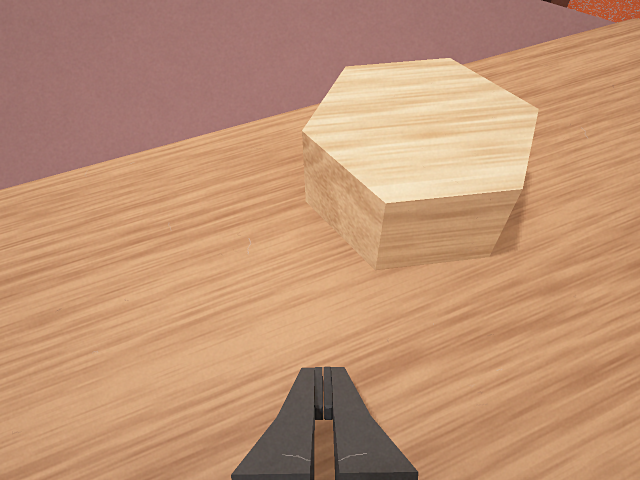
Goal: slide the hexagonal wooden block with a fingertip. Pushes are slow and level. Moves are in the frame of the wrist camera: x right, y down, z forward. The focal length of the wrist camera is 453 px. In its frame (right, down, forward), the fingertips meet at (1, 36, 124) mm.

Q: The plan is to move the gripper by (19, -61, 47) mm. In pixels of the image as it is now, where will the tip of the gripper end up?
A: (371, 173)

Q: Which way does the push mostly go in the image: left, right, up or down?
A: up

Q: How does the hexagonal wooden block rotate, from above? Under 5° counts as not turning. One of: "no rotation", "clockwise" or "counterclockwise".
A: clockwise

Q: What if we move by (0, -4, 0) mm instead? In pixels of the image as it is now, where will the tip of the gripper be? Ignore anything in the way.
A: (323, 357)

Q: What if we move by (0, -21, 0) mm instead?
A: (323, 295)
